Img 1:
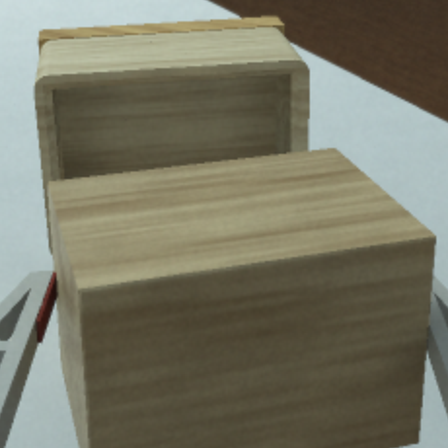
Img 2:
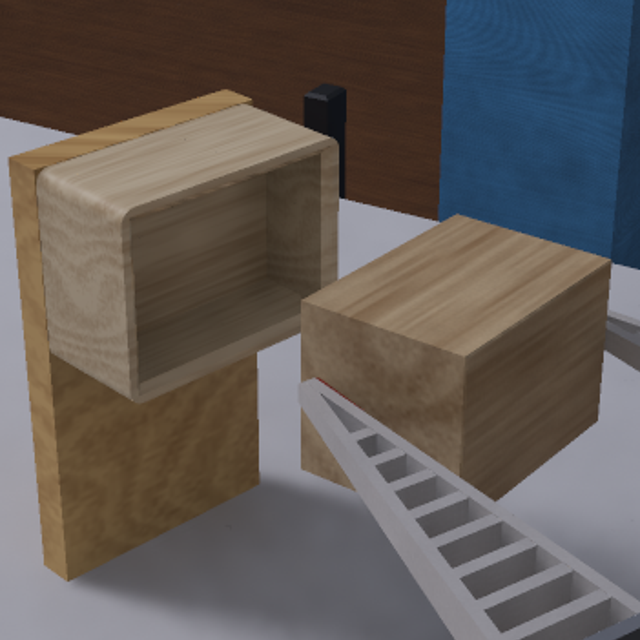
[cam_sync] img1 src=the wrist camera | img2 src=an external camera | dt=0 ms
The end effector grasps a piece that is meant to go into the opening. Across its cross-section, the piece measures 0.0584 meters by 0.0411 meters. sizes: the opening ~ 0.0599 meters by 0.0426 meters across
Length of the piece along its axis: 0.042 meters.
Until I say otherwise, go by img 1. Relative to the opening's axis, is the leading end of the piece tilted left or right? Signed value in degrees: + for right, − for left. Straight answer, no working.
-9
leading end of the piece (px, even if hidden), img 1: (197, 256)
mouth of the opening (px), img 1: (177, 163)
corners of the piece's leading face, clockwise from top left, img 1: (49, 182), (332, 149), (325, 319), (62, 363)
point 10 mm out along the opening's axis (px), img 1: (180, 179)
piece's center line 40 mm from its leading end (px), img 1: (262, 369)
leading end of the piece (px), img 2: (379, 337)
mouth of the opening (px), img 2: (237, 268)
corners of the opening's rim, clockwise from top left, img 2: (136, 223), (326, 154), (326, 307), (144, 386)
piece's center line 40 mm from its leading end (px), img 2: (531, 390)
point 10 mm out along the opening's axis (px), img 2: (265, 281)
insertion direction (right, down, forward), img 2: [-0.71, -0.34, 0.62]
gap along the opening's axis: 49.0 mm
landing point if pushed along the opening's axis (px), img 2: (236, 267)
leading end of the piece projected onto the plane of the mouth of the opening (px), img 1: (175, 162)
